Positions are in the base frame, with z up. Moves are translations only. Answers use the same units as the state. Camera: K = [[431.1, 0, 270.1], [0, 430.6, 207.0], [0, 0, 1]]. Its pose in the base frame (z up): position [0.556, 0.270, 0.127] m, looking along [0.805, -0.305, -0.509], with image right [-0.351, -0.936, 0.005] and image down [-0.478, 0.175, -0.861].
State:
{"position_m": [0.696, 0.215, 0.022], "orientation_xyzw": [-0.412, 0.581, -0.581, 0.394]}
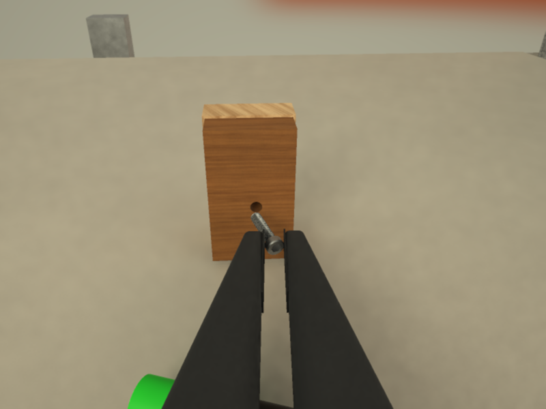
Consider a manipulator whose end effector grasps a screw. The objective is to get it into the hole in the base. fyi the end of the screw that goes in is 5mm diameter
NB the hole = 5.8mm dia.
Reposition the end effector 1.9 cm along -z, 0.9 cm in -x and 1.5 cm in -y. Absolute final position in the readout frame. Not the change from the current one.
[0.687, 0.200, 0.003]

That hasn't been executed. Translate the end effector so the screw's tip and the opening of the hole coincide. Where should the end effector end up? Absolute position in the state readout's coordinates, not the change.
[0.704, 0.212, 0.022]
